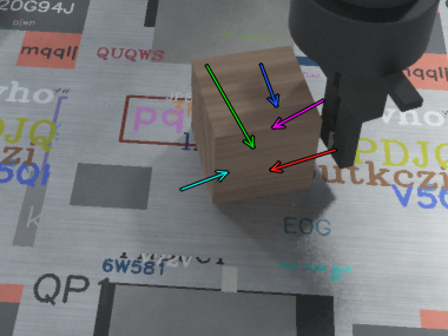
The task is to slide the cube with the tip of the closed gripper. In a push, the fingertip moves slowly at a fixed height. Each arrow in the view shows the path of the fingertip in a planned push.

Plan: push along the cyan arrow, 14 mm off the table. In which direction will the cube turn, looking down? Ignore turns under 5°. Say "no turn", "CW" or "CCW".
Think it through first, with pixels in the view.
The push goes from (181, 189) to (227, 172).
In the view, it goes mostly right.
The center of mass is at (252, 124). Projected to the push's height, it's at (250, 141).
The push's line passes below the center of mass.
Pushing right, below the center of mass, turns it counterclockwise.
Answer: CCW
